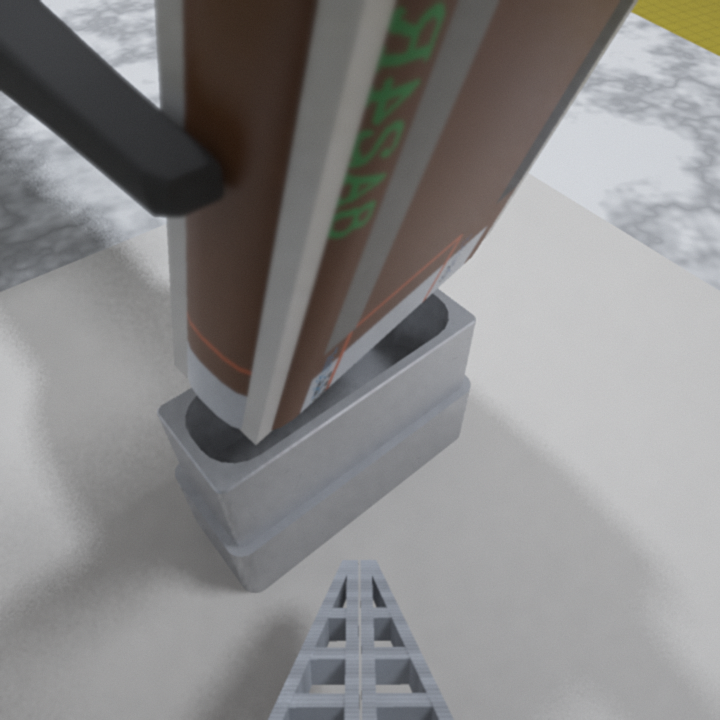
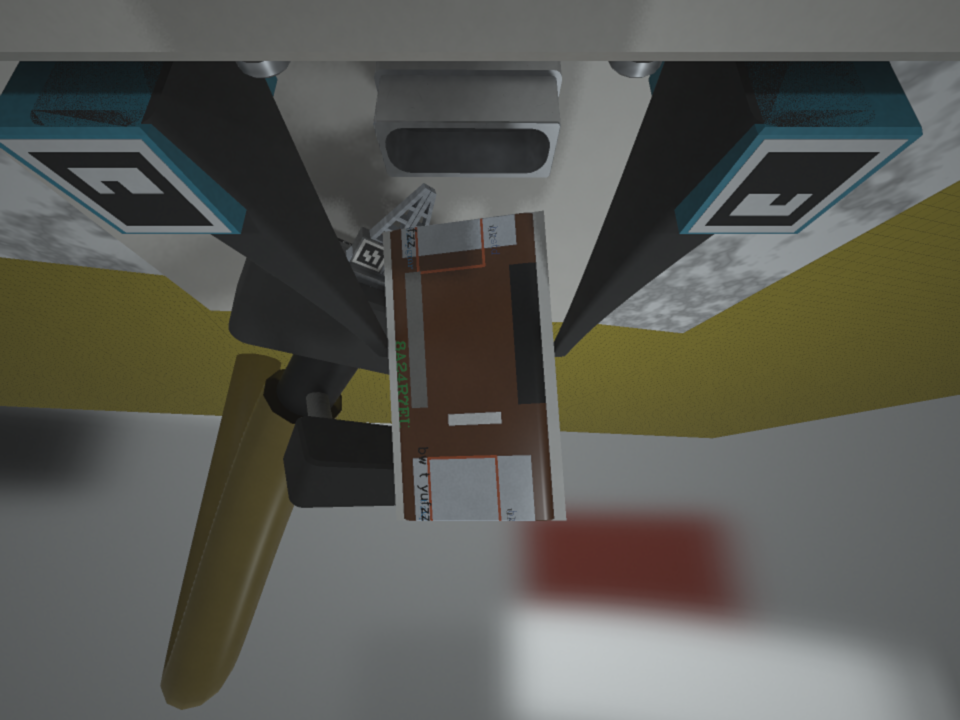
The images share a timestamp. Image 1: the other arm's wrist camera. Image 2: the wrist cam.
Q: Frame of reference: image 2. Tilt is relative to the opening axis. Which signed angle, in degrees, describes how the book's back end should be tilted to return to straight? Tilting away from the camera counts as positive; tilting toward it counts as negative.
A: -16°
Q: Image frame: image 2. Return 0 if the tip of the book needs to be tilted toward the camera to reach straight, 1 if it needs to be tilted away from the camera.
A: 1
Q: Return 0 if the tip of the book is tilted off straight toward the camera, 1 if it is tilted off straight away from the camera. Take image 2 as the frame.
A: 0
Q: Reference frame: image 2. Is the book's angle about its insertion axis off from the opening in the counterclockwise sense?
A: Yes.
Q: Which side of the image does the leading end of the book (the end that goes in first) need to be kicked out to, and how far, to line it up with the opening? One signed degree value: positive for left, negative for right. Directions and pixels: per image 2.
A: -5°
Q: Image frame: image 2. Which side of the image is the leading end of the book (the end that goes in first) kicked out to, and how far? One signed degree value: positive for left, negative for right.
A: 5°
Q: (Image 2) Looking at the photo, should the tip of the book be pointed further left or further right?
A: It should be pointed further right.
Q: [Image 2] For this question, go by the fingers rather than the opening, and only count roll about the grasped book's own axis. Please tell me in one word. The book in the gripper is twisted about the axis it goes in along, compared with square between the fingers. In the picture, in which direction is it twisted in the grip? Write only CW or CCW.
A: CCW
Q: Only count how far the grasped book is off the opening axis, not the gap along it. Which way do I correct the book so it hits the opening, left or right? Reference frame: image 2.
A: right
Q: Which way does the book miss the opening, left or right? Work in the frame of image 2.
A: left
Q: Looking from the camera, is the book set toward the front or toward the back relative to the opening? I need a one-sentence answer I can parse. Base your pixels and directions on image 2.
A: It is set toward the back.
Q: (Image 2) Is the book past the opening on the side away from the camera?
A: Yes
